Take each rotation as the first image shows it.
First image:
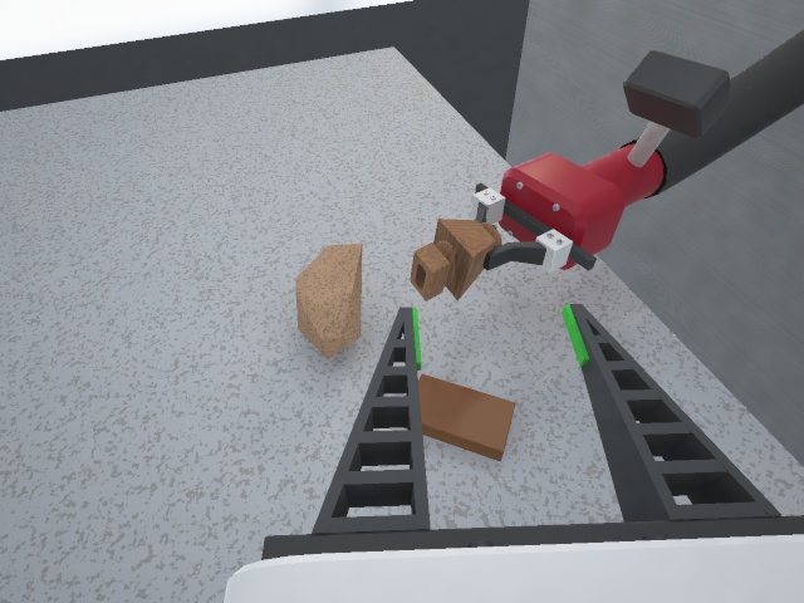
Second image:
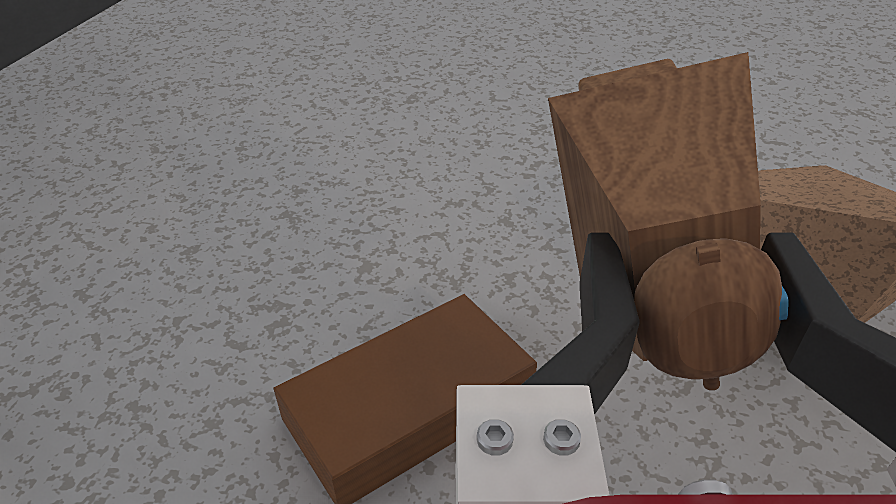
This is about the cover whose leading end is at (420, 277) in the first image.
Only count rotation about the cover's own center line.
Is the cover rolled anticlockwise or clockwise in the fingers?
clockwise
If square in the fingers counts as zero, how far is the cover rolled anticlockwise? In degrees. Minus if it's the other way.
-14.2
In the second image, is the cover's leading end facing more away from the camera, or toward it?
away
